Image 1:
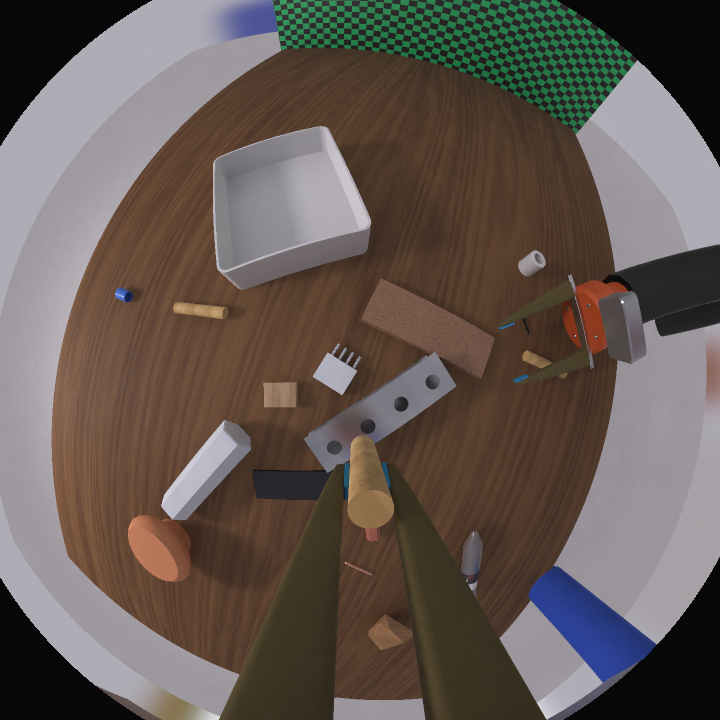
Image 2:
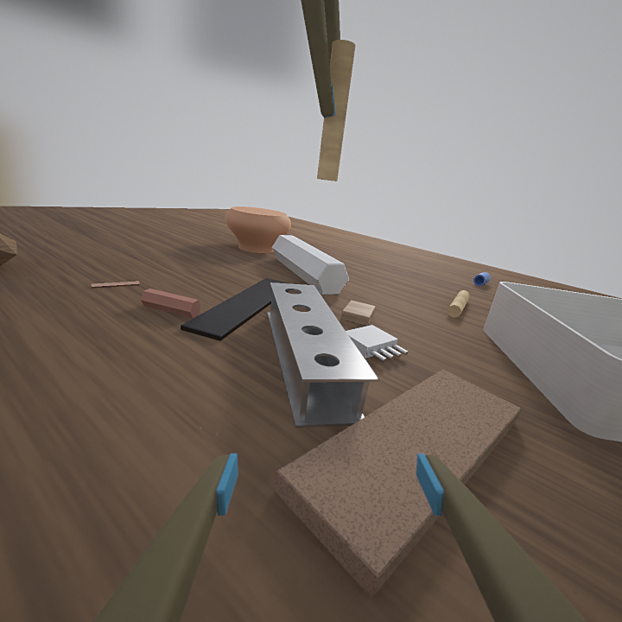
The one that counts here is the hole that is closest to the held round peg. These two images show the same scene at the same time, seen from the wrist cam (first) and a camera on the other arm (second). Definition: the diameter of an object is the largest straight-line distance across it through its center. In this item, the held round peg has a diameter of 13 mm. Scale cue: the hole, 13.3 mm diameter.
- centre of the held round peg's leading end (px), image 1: (362, 446)
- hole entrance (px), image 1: (368, 426)
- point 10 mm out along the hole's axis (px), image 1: (368, 428)
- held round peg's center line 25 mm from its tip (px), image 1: (364, 460)
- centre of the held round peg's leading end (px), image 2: (327, 180)
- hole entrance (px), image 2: (301, 308)
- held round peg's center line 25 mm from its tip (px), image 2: (332, 136)
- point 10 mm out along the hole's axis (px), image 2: (303, 294)
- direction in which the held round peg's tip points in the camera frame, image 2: [-0.12, 0.93, 0.34]
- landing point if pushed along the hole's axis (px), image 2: (309, 305)
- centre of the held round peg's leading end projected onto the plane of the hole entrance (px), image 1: (357, 423)
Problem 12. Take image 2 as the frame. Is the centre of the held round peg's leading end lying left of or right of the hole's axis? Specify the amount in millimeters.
5.1 mm right
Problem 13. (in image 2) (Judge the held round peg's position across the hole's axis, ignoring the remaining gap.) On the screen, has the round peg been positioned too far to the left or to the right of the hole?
It has been positioned too far to the right.
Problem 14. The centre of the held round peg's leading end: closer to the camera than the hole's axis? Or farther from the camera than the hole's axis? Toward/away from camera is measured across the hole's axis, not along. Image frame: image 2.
farther
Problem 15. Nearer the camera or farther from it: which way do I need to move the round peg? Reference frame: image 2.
Nearer the camera.
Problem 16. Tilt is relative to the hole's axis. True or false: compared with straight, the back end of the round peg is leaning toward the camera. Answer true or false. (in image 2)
false
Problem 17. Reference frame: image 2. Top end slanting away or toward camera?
away
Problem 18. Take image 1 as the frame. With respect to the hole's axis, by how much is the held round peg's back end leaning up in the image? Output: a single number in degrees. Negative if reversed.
-1
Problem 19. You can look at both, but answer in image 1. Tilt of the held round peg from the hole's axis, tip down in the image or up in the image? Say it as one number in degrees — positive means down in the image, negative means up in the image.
-1
